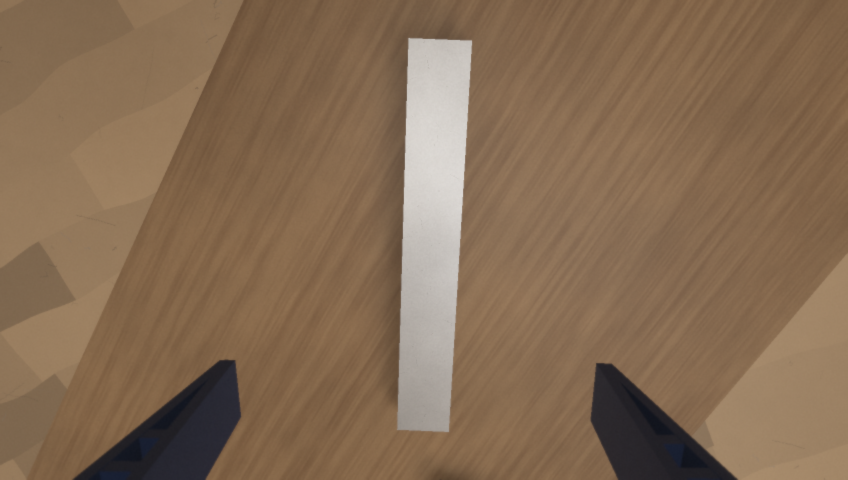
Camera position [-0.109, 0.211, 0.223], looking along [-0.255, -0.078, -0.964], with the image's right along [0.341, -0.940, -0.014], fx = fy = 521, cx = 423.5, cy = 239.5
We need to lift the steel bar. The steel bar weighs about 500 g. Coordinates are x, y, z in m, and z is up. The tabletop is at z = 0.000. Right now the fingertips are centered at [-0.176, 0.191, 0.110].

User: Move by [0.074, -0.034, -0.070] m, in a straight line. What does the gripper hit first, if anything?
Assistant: Nothing

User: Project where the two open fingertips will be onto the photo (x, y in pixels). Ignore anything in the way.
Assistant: [459, 129] and [713, 130]

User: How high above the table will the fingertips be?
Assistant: 0.040 m

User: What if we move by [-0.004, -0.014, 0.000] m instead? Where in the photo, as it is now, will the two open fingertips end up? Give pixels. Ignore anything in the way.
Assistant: [287, 420] and [637, 423]

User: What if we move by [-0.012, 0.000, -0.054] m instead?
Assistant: [284, 333] and [532, 335]
